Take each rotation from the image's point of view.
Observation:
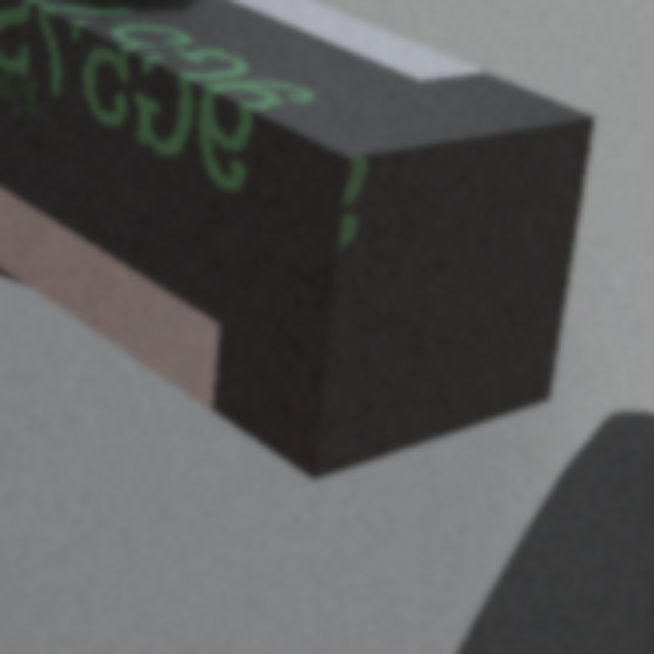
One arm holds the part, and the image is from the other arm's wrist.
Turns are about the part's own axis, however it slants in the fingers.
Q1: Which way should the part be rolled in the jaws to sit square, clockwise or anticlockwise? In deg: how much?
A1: Anticlockwise, 6 degrees

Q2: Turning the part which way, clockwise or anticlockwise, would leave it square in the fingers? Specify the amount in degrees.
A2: Anticlockwise, 6 degrees
